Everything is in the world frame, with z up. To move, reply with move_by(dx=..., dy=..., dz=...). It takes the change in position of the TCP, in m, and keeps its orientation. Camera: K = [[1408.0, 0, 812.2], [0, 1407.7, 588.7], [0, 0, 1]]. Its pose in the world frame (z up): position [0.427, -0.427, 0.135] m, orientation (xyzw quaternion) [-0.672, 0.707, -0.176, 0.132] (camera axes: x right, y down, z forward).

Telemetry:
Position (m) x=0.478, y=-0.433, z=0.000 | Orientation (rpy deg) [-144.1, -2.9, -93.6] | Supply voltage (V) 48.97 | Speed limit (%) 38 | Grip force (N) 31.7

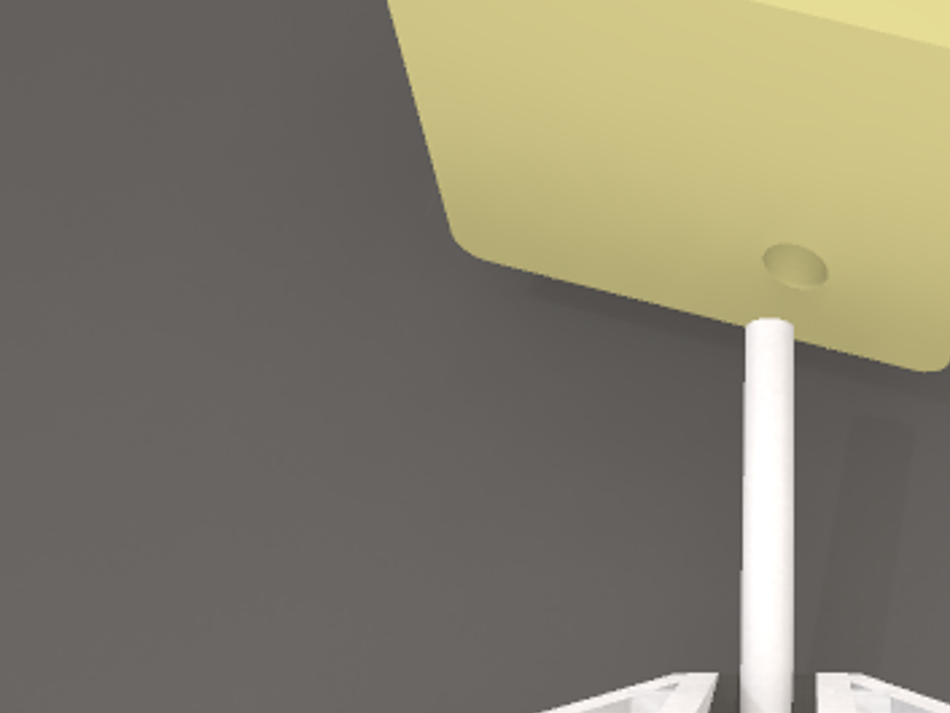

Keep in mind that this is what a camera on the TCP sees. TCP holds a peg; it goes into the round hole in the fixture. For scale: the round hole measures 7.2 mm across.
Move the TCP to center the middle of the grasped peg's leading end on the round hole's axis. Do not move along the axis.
move_by(dx=0.000, dy=-0.001, dz=0.005)
